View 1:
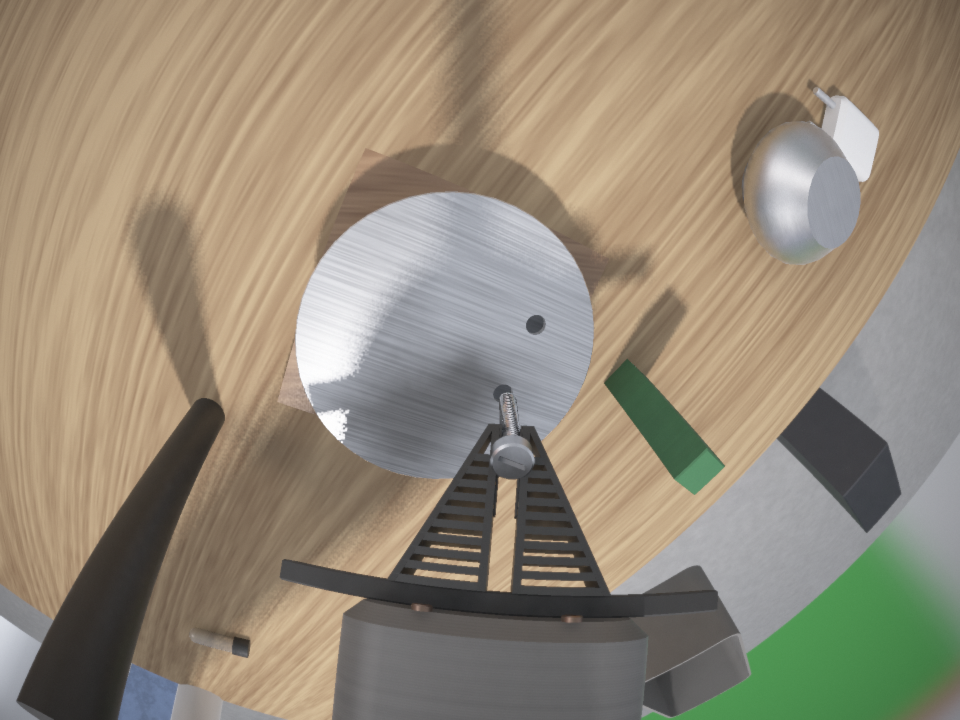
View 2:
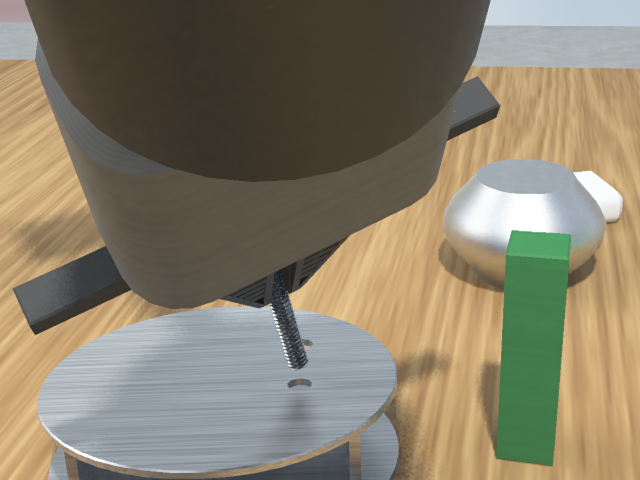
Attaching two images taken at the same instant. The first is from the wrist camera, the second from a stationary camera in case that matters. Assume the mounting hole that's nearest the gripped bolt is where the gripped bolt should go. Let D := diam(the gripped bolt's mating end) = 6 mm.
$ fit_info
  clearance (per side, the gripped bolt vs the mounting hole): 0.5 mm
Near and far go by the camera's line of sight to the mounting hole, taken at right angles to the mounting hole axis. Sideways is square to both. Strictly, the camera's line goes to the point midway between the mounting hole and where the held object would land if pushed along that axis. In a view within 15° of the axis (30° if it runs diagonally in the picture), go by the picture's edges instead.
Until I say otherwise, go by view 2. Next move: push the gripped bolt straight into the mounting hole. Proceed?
No. Tilt the gripped bolt's rear end 12 deg right and 3 deg away from the camera, pivoting on its tip. Then push it straight in.
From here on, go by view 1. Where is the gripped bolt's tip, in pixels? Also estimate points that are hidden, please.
(507, 399)
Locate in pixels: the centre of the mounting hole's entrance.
(503, 393)
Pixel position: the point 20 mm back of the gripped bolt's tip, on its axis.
(509, 427)
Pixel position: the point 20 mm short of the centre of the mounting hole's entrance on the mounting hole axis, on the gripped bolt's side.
(518, 420)
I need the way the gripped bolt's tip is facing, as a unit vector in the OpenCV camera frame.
[0.03, -0.33, 0.94]
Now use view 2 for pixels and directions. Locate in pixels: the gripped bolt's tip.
(298, 365)
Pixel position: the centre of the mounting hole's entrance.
(299, 384)
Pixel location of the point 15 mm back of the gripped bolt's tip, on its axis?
(284, 318)
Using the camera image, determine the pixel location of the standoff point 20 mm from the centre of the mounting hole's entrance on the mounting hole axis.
(296, 318)
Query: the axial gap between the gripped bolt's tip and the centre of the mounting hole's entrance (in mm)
6
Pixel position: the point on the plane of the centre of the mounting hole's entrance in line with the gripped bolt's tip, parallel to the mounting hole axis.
(299, 383)
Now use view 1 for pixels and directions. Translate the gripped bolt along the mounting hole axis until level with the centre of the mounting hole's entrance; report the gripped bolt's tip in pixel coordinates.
(503, 392)
